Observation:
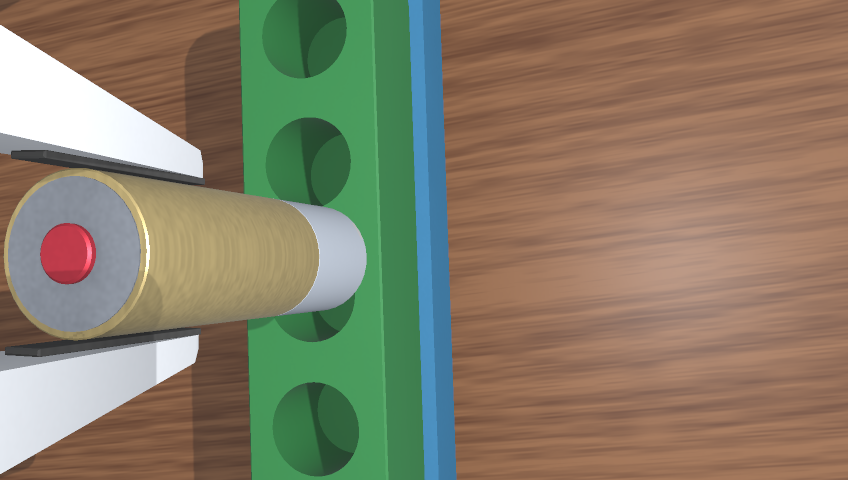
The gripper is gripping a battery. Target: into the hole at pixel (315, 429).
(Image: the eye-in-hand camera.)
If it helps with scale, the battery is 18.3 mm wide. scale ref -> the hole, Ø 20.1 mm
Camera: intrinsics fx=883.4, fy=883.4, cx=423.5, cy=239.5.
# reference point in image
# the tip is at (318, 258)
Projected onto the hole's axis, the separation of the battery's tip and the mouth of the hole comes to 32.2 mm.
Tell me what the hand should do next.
Shift the battery 3.18 cm toward the bottom of the picture and 2.27 cm away from the viewer. Then slide it straight in.
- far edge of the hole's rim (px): (273, 437)
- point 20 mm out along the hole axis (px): (273, 447)
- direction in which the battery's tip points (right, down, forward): [0.29, 0.03, 0.96]
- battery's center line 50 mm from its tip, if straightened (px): (154, 255)
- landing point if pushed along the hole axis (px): (379, 259)
